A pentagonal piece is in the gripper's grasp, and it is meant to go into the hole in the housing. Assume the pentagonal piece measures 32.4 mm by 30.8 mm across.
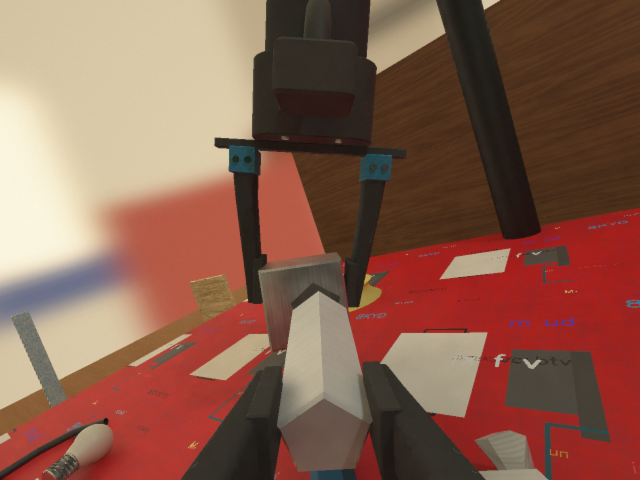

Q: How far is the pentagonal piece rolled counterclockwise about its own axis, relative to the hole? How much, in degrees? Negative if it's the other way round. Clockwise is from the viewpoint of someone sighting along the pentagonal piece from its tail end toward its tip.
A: -6
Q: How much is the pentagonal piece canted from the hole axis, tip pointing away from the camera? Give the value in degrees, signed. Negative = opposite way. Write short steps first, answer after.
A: If it were straight, the pentagonal piece would be seen about 18° from end-on
It's seen about 26° from end-on
Its tail end leans 26 - 18 = 8° farther from the camera, so its tip points closer to the camera
Answer: -8
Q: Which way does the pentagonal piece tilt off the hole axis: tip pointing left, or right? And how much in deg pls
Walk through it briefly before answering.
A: Tip at [319, 316]
50 mm back along its center line: [322, 366]
If it were straight, that would be at [322, 350]
The difference has a component of 1.2 px left
At about 2.2 px/mm, that's 1.2 / 2.2 = 0.5 mm
Its tail end leans asin(0.5 / 50) = 1° that way, so its tip points right
Answer: Right, 1°
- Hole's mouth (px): [316, 308]
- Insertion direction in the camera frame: [-0.02, -0.06, 1.00]
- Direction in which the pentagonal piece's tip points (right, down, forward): [-0.02, -0.21, 0.98]
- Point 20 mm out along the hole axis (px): [316, 317]
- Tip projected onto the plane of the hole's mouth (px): [319, 310]
